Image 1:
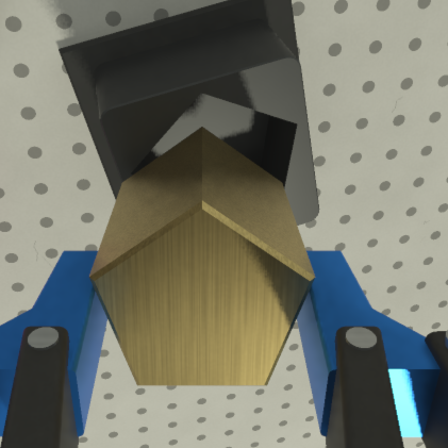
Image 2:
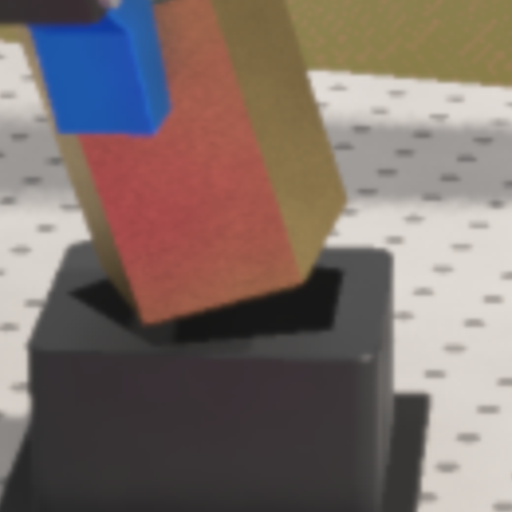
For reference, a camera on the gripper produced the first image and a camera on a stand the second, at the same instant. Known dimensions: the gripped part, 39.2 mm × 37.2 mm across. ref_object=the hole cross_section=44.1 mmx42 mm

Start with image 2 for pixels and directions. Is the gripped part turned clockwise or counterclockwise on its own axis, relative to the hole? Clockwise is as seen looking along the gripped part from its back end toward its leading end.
Clockwise
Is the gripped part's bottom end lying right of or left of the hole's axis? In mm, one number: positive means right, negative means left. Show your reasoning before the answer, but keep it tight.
Leading end at (226, 258), hole at (216, 296)
Gap along the axis ≈ 8.8 mm
Pushed straight in, it lands at (227, 313)
Its miss has a component of 10.2 px right
Scale that way ≈ 6.58 px/mm
Offset = 10.2 / 6.58 = 1.6 mm
Answer: 1.6
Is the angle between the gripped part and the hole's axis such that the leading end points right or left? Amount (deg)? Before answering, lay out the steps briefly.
Leading end at (226, 258)
20 mm back along its center line: (186, 140)
If it were straight, that would be at (223, 130)
The difference has a component of 37.7 px left
At about 6.79 px/mm, that's 37.7 / 6.79 = 5.6 mm
Its back end leans asin(5.6 / 20) = 16° that way, so its leading end points right
Answer: Right, 16°
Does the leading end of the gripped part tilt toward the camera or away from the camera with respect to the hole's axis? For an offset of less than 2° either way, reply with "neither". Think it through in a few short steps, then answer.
If it were straight, the gripped part would be seen about 71° from end-on
It's seen about 65° from end-on
Its back end leans 71 - 65 = 6° toward the camera, so its leading end points away from the camera
Answer: Away
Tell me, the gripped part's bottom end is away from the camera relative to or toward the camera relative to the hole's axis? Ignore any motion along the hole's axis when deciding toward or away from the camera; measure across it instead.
Toward
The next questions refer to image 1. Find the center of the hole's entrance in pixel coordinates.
(220, 171)
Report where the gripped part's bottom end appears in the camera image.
(202, 205)
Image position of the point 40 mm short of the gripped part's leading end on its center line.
(202, 285)
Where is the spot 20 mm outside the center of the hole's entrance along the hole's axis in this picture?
(238, 216)
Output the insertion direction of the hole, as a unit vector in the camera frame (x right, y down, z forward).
[-0.20, -0.55, 0.81]
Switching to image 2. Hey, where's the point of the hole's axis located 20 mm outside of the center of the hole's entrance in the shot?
(214, 171)
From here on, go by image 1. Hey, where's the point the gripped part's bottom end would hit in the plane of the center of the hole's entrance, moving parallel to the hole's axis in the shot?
(195, 186)
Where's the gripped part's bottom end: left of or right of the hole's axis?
Left
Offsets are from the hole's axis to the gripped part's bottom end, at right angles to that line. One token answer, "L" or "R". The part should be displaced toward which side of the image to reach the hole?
R
